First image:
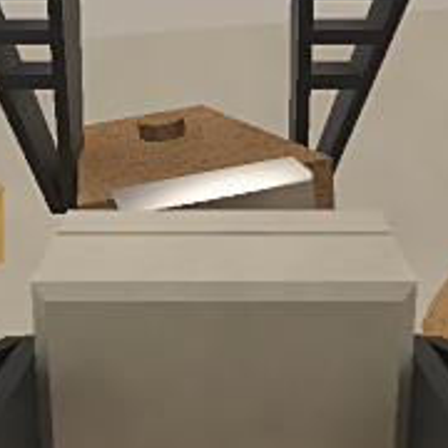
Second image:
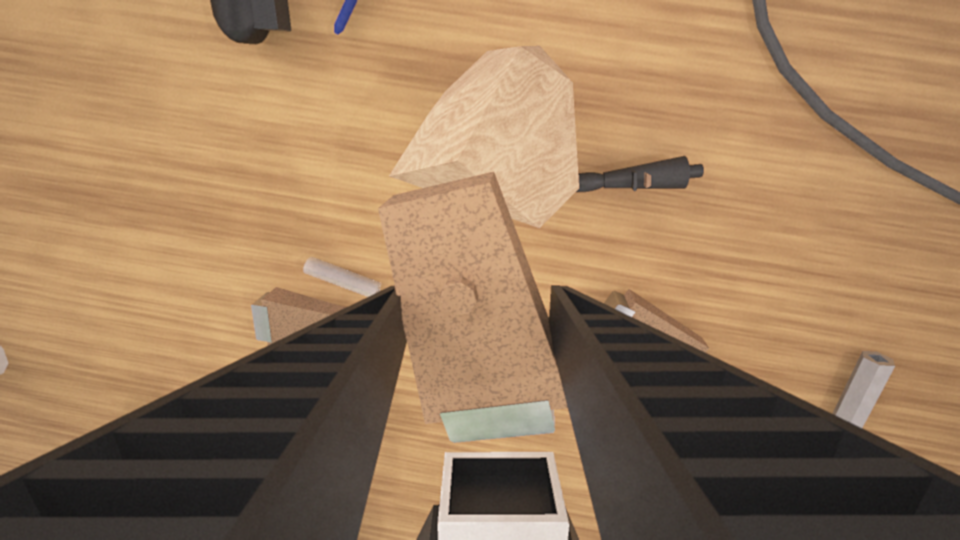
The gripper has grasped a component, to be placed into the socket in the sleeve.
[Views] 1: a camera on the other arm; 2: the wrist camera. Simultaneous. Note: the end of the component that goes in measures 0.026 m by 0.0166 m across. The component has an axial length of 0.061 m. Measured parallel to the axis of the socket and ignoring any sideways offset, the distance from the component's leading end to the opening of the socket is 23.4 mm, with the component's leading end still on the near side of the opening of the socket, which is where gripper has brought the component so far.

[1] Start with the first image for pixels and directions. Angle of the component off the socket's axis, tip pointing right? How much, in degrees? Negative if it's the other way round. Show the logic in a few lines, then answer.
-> Tip at (227, 253)
50 mm back along its center line: (156, 157)
If it were straight, that would be at (226, 165)
The difference has a component of 69.7 px left
At about 5.65 px/mm, that's 69.7 / 5.65 = 12.3 mm
Its rear end leans asin(12.3 / 50) = 14° that way, so its tip points right
So: 14

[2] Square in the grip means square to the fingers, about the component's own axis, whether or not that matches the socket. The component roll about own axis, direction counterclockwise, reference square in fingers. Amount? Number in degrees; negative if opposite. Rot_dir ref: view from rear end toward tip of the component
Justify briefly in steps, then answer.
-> Across its tip, its midline runs from (135, 272) to (316, 235)
Square in the fingers, that would run from (134, 261) to (316, 245)
So it's rolled about 7° clockwise
So: -7

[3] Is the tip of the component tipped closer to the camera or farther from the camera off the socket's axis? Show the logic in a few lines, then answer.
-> Tip at (227, 253)
50 mm back along its center line: (156, 157)
If it were straight, that would be at (226, 165)
The difference has a component of 11.2 px closer to the camera
At about 5.54 px/mm, that's 11.2 / 5.54 = 2.0 mm
Its rear end leans asin(2.0 / 50) = 2° that way, so its tip points farther from the camera
So: Farther

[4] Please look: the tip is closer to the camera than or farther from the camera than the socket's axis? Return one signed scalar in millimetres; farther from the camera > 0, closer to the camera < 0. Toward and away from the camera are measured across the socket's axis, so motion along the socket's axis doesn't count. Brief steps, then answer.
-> The first image: tip at (227, 253), socket at (223, 312)
The second image: tip at (504, 414), socket at (501, 483)
Let g be the gap along the axis, d the offset away from the first image's camera, and s the offset to the right in the first image
s ≈ 0.4 mm
In the first image it looks 7.8 mm out along the axis: 0.37 g - 0.93 d + 0.01 s = 7.8
In the second image it looks 16.2 mm out along the axis: 0.66 g + 0.75 d + 0.05 s = 16.2
Solving: g = 23.4 mm, d = 0.9 mm
So: 0.9

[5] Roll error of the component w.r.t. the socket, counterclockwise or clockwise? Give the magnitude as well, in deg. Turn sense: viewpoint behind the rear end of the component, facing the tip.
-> Clockwise, 7°
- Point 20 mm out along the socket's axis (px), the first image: (223, 255)
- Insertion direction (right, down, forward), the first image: [0.00, 0.33, -0.94]
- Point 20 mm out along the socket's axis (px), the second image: (502, 426)
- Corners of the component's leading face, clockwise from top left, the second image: (463, 398), (550, 387), (553, 432), (454, 442)
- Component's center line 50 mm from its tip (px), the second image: (451, 237)
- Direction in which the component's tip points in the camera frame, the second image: [0.25, 0.89, 0.39]
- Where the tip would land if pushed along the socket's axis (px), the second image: (502, 481)
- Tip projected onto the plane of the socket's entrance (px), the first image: (228, 319)
